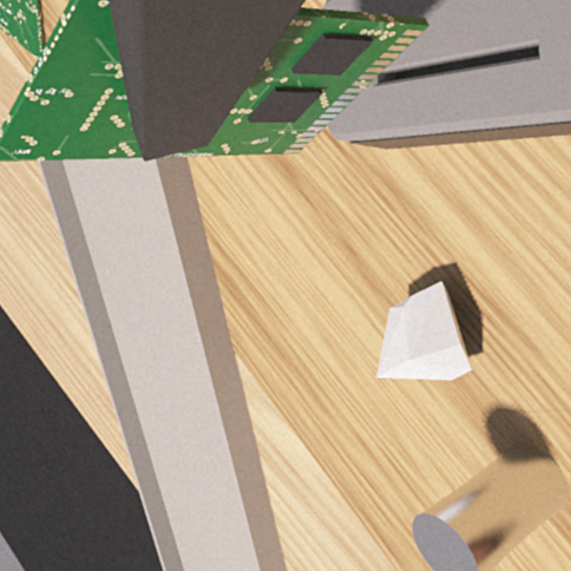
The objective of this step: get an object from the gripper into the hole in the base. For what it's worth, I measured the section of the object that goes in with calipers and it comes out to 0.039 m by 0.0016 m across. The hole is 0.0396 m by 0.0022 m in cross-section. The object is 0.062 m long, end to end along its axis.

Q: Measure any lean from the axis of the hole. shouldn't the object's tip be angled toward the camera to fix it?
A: yes
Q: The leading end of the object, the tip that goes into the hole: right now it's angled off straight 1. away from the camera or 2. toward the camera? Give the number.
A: 1
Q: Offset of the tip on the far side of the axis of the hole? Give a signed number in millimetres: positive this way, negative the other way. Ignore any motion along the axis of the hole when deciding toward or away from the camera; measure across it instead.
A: +3.1
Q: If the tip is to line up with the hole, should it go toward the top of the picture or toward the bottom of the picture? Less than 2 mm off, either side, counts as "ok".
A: up
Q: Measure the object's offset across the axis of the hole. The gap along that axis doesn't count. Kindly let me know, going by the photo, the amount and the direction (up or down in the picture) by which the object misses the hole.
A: Down, 4.6 mm
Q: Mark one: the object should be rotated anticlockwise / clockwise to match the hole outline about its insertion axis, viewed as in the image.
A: clockwise
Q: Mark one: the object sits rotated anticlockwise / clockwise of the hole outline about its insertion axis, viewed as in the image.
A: anticlockwise
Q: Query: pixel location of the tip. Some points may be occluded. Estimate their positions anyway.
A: (357, 91)
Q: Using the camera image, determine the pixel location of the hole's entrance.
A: (448, 65)
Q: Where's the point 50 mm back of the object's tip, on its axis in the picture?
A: (103, 86)
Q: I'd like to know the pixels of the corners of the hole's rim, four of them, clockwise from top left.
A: (374, 72), (536, 42), (537, 56), (375, 83)
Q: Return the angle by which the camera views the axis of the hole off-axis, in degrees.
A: 44 degrees
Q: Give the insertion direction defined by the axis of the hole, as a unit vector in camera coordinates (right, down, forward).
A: [0.85, -0.10, 0.52]
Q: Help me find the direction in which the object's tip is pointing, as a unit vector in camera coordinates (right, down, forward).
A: [0.83, -0.08, 0.55]
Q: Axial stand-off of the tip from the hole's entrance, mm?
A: 18.9 mm
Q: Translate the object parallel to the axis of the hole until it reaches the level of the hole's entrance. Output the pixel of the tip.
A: (434, 90)
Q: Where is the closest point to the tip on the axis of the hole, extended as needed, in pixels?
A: (369, 64)
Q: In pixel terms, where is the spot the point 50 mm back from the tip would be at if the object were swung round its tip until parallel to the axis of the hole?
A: (98, 95)
